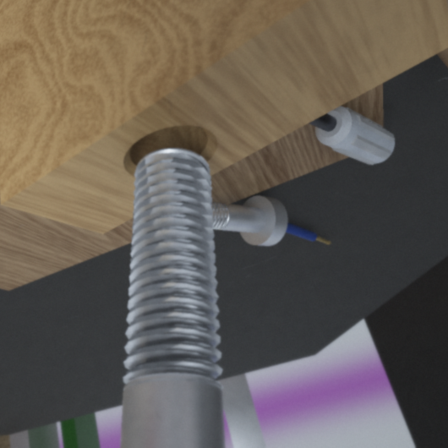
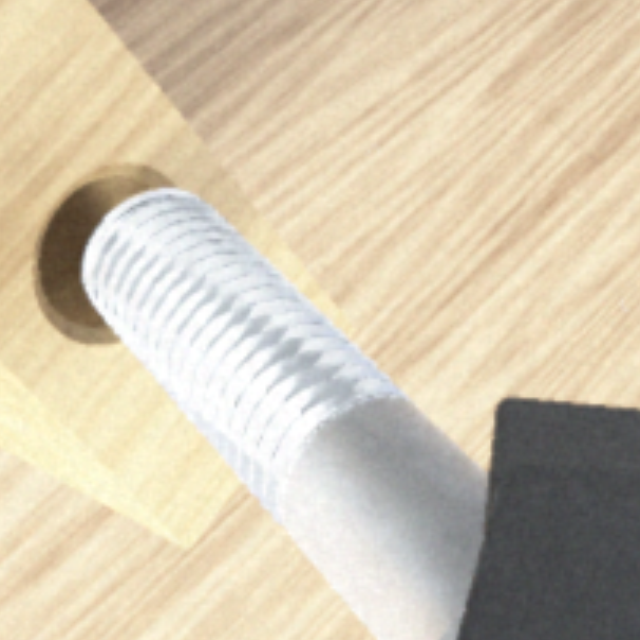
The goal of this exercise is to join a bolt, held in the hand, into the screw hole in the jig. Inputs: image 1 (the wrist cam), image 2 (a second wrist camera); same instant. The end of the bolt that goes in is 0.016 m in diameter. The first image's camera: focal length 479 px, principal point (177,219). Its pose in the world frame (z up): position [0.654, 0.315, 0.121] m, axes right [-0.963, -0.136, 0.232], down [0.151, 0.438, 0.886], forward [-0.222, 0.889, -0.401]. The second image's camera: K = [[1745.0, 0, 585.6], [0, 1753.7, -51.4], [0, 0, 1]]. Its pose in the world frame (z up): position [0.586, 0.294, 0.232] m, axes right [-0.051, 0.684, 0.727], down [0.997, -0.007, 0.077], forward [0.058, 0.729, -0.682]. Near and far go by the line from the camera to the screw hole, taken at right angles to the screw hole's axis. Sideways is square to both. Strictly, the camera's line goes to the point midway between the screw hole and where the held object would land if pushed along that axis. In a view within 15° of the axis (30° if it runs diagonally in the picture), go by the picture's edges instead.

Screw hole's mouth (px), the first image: (170,155)
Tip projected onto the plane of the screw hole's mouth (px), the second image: (138,247)
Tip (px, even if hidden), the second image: (149,251)
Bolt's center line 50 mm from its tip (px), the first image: (172,429)

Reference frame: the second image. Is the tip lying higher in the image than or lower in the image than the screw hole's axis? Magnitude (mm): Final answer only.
Higher, 1.4 mm

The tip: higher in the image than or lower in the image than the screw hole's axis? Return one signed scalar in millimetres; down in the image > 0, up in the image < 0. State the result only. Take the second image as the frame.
-1.4

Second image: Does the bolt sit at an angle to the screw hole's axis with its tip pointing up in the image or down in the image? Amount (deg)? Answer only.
Up, 16°
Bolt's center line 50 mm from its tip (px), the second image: (391,508)
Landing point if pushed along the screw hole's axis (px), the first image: (170,162)

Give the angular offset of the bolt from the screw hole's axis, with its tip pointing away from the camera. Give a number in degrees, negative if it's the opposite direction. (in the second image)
1
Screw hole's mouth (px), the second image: (115,254)
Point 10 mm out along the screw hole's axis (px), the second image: (168,273)

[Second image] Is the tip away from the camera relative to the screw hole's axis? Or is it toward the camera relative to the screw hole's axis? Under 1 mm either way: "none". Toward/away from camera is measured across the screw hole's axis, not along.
Away
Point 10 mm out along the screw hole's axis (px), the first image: (182,197)
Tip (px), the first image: (173,171)

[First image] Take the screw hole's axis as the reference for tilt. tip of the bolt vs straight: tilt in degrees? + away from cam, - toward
+11°

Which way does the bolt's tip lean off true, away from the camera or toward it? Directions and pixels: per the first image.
Away
